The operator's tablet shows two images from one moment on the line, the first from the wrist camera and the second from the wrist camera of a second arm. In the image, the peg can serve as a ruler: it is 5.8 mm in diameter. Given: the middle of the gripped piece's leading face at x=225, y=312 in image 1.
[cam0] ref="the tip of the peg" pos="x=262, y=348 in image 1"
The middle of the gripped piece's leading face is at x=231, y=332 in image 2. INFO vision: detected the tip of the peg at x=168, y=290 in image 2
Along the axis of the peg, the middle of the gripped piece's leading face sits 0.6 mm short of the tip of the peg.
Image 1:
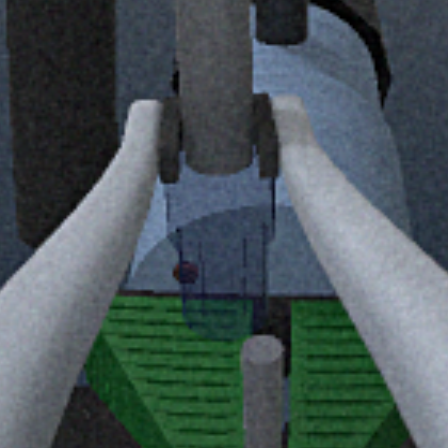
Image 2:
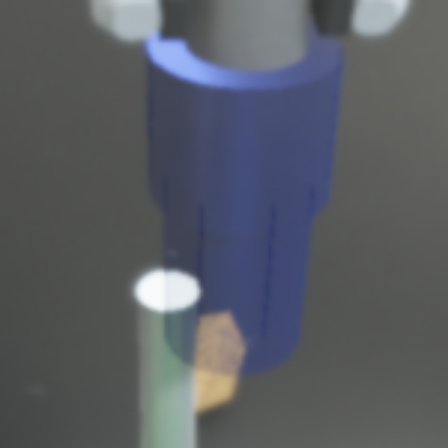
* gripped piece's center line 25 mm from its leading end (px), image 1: x=219, y=178
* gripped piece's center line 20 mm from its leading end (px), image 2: x=240, y=143
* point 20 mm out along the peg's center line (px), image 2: x=169, y=108
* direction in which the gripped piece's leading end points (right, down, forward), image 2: [-0.01, 0.76, 0.65]
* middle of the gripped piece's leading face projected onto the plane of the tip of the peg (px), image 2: x=230, y=336
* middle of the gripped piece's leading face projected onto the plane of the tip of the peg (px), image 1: x=225, y=315

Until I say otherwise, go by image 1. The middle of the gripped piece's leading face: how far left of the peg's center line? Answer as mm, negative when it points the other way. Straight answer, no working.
+5.2

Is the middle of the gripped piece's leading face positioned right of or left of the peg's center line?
left

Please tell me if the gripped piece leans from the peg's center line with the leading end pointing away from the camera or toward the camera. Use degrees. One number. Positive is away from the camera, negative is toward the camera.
0

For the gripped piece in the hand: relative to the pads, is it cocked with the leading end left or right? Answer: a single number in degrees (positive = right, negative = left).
0

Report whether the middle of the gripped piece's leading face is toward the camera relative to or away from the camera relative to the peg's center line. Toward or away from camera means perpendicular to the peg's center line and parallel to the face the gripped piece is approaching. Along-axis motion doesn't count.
away

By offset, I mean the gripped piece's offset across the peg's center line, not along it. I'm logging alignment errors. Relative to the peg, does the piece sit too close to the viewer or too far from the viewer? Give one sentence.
It sits too far from the viewer.

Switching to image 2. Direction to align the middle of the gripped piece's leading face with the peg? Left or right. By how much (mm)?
6.0 mm left
